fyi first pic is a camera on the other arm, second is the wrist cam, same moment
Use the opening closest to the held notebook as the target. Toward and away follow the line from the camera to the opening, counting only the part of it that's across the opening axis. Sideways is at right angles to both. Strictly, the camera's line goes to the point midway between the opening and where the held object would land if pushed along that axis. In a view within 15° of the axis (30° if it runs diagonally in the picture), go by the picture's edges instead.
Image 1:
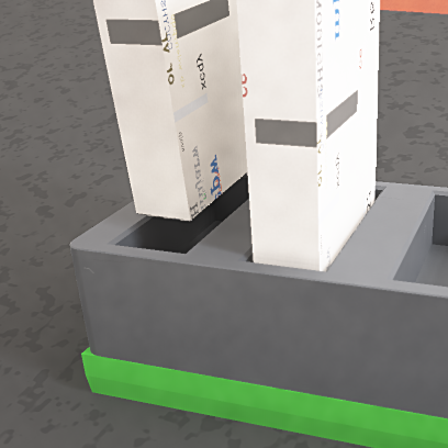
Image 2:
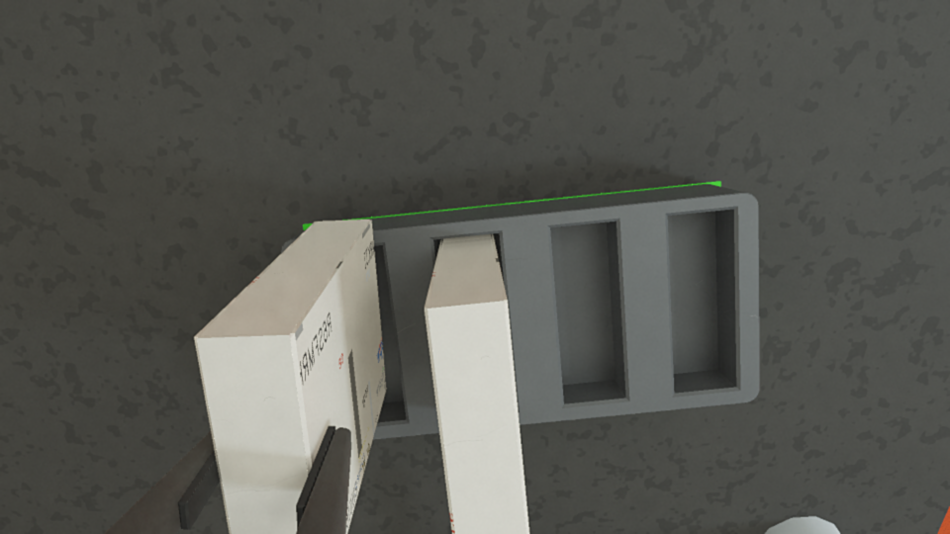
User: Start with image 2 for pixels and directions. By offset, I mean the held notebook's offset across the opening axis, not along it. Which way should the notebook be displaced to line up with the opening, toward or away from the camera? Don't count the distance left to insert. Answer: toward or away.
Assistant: away
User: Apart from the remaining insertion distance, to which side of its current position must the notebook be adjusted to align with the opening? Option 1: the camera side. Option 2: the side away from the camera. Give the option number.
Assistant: 2
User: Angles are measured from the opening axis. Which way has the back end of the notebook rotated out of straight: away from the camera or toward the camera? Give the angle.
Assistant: Away from the camera, 4°
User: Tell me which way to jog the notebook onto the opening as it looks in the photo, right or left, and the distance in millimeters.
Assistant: Right, 11 millimeters
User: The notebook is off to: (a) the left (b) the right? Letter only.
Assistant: a
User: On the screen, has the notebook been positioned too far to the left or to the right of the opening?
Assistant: It has been positioned too far to the left.
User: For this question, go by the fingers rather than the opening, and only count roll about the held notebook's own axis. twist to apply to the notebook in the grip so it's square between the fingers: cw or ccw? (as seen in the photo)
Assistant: cw
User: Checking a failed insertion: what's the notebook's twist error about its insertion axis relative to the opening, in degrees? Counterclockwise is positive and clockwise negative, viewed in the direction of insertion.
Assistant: -4°
